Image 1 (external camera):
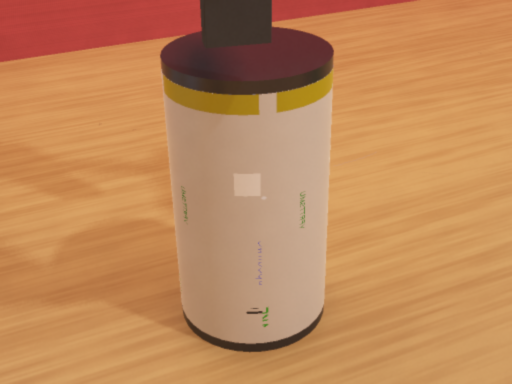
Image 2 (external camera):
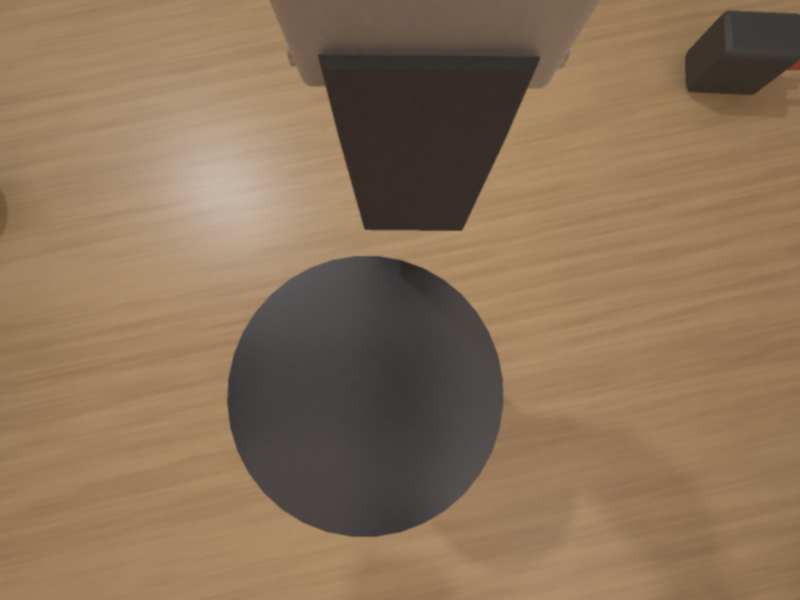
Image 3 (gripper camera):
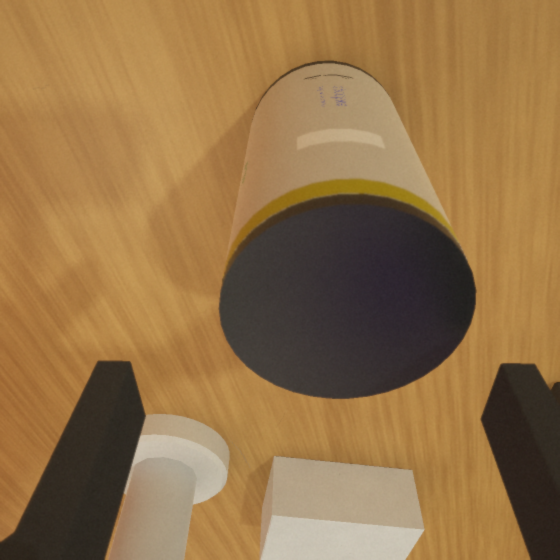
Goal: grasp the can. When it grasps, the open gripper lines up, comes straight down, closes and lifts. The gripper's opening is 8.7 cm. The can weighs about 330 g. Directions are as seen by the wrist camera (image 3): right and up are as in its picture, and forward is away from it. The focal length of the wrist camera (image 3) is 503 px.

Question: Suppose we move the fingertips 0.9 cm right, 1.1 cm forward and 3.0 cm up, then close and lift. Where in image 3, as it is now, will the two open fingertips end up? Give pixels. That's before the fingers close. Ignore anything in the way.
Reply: (182, 270) and (504, 270)

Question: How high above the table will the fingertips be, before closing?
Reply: 11.1 cm

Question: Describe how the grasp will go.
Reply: It's held firmly, and lifts cleanly.
